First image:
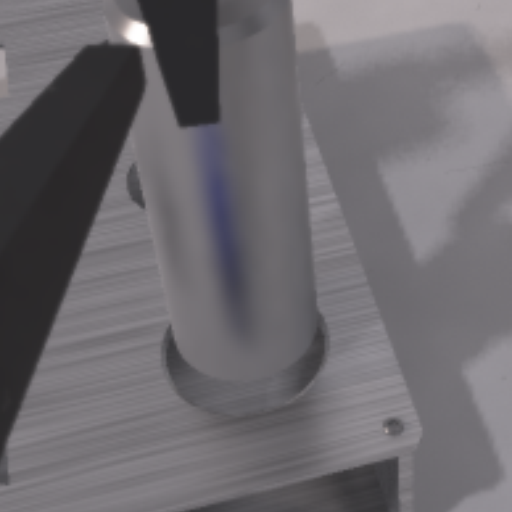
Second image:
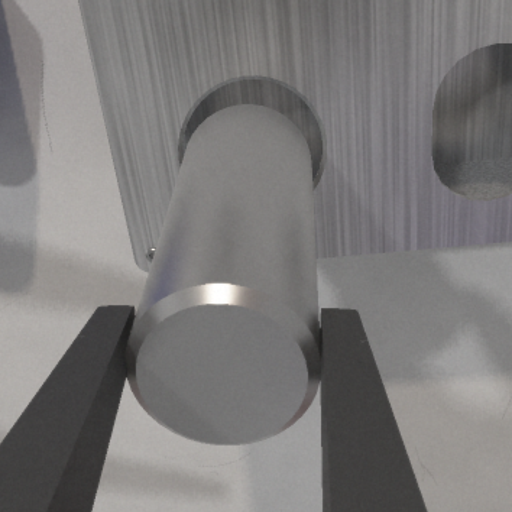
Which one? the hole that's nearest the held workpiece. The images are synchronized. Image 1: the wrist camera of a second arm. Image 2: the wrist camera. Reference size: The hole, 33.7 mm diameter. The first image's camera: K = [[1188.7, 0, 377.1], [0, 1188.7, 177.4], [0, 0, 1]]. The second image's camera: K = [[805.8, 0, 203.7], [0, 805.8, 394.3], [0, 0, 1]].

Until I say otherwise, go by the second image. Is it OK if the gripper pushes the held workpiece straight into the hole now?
Yes. It's lined up and straight, so push it straight in.

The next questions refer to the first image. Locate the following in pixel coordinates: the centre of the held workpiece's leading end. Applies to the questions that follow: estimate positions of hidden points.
(246,328)

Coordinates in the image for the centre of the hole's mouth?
(245,345)

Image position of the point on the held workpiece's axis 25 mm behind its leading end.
(234,246)

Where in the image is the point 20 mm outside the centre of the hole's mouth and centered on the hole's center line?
(235,283)

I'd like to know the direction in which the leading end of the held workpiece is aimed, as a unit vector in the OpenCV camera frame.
[0.02, 0.72, 0.69]

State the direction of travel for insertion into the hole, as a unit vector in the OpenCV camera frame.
[0.02, 0.72, 0.70]

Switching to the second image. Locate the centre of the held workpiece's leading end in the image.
(247,166)

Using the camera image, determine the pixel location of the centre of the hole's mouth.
(252,152)

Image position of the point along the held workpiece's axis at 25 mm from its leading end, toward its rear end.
(242,210)

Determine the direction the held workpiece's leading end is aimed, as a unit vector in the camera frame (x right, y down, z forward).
[0.09, -0.60, 0.80]

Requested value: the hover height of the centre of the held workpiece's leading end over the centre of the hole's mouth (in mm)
6

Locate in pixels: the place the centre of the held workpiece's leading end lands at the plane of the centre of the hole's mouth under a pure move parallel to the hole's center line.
(249,156)

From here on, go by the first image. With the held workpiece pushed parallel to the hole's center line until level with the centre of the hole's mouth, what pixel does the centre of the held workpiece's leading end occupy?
(249,347)

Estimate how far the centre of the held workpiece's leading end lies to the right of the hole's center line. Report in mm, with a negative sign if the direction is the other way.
1

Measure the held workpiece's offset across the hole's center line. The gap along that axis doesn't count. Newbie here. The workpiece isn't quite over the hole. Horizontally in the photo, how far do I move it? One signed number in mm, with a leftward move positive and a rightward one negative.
+1 mm
